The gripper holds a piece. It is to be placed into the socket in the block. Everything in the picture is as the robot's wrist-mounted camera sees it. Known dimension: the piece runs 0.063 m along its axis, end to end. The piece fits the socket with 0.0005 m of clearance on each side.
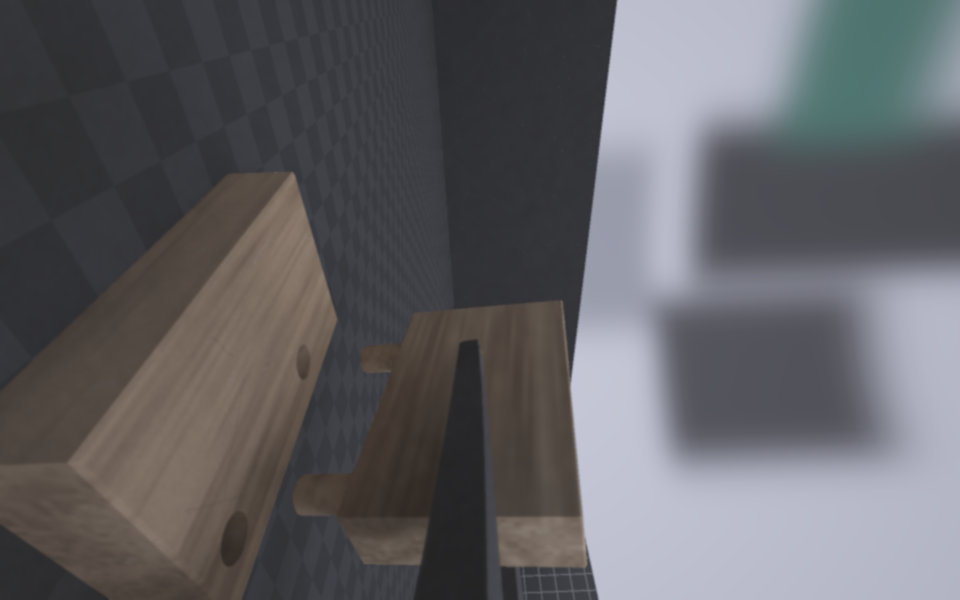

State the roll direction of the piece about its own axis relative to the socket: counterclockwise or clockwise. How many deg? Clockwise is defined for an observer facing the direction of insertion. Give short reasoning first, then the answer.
Across its leading end, its midline runs from x=294, y=511 to x=369, y=350
Matched to the socket, that would run from x=298, y=517 to x=366, y=345
So it's rolled about 5° clockwise
Final answer: Clockwise, 5°
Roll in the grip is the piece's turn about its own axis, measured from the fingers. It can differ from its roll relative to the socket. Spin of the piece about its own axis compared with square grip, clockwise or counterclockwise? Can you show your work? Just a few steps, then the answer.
Across its leading end, its midline runs from x=294, y=511 to x=369, y=350
Square in the fingers, that would run from x=304, y=522 to x=364, y=339
So it's rolled about 11° clockwise
Final answer: Clockwise
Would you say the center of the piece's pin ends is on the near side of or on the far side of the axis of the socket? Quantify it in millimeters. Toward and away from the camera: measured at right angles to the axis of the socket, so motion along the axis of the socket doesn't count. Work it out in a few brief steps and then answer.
Leading end at x=338, y=416, socket at x=275, y=434
Gap along the axis ≈ 9.6 mm
Pushed straight in, it lands at x=304, y=417
Its miss has a component of 27.6 px to the far side
Scale that way ≈ 1.61 px/mm
Offset = 27.6 / 1.61 = 17.1 mm
Final answer: Far side, 17.1 mm
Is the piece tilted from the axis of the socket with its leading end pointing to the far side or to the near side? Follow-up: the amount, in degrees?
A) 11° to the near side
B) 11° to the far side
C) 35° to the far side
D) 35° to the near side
B
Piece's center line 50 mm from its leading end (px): x=519, y=407
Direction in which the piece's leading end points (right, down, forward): [-0.98, 0.08, 0.17]
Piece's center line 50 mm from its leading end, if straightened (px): x=519, y=409
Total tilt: 11°
